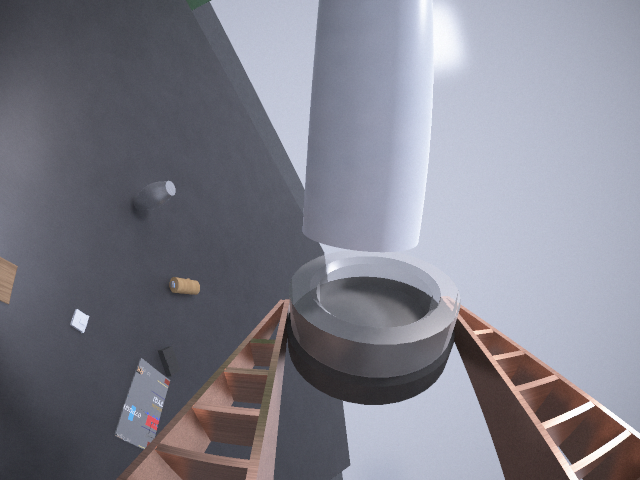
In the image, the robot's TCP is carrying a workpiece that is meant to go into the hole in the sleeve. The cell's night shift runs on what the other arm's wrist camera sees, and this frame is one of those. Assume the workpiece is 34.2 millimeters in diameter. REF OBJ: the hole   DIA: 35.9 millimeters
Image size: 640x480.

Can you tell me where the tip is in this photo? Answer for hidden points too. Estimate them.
(360, 234)
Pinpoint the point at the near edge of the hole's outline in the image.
(374, 322)
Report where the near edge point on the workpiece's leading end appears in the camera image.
(357, 250)
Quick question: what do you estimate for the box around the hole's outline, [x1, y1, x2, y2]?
[316, 258, 434, 322]
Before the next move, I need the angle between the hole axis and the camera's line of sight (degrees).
59
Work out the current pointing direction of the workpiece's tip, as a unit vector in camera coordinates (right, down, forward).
[-0.07, 0.96, 0.27]
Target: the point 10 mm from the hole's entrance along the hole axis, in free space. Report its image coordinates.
(379, 255)
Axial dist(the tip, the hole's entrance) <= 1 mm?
No
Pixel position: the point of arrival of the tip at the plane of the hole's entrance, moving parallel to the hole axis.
(357, 276)
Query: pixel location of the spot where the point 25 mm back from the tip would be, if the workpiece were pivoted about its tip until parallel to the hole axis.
(364, 148)
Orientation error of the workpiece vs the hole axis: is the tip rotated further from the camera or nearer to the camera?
Nearer
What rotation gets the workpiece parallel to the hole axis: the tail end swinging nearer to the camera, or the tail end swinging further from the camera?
Nearer
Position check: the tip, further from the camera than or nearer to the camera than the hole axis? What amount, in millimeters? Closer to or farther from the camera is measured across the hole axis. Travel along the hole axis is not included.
4.4 mm further
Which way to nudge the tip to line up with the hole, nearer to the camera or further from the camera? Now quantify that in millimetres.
4.4 mm nearer
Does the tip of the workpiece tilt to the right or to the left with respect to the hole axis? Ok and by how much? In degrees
2 degrees left
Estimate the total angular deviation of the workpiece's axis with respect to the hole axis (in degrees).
8
